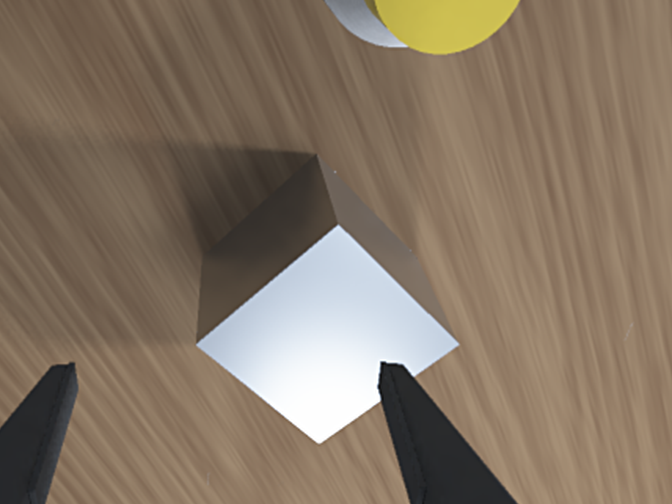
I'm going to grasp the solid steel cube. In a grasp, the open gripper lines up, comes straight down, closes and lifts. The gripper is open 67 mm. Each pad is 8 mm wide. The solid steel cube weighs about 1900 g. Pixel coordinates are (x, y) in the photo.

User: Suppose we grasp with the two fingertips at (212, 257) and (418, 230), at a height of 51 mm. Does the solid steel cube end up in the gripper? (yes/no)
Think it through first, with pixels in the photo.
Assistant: Way in: clear.
The fingers overlap it by 11 mm from their tips.
They meet a corner or a slope.
That's too steep for friction to hold.
Answer: no
